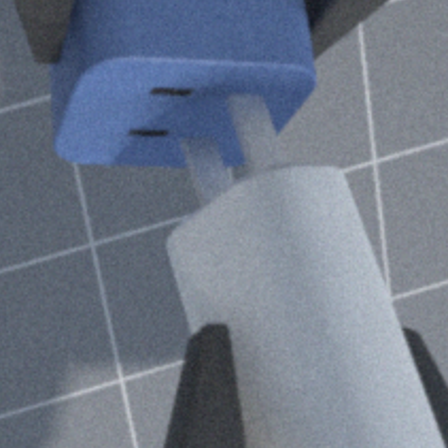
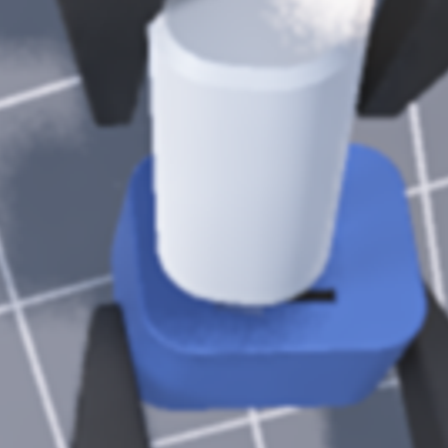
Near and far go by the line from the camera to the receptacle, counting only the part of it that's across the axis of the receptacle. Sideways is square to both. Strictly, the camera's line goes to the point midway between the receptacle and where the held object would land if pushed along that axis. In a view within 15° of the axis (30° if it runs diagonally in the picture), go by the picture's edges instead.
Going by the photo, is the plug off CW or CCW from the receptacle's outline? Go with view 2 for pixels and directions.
It's off 15.3° CW.

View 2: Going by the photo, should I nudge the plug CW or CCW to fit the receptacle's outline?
Nudge it 15.3° CCW.

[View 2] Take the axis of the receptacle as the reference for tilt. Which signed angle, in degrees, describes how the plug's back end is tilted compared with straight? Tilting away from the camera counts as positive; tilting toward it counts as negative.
-4.9°

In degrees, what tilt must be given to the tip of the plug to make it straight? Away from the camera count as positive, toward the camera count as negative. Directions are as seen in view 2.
-4.9°

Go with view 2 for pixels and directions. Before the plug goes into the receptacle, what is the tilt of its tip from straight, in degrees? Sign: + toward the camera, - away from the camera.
-4.9°

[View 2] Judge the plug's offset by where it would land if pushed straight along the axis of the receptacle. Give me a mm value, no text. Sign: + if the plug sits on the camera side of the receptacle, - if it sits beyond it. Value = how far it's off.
7

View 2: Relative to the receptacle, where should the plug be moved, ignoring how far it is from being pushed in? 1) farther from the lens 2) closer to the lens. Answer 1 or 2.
1

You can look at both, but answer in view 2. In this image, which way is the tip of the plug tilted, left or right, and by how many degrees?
Right, 9.4 degrees

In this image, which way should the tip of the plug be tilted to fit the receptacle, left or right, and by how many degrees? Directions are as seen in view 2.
Left, 9.4 degrees

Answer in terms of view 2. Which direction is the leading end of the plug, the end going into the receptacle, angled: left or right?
right

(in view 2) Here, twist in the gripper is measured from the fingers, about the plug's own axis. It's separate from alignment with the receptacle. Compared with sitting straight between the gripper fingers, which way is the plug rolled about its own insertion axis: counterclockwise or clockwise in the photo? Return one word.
clockwise

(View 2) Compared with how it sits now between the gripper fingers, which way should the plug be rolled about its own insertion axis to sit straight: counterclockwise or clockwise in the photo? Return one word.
counterclockwise

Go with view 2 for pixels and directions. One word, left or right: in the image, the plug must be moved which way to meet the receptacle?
right

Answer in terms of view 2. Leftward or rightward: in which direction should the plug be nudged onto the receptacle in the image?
Rightward
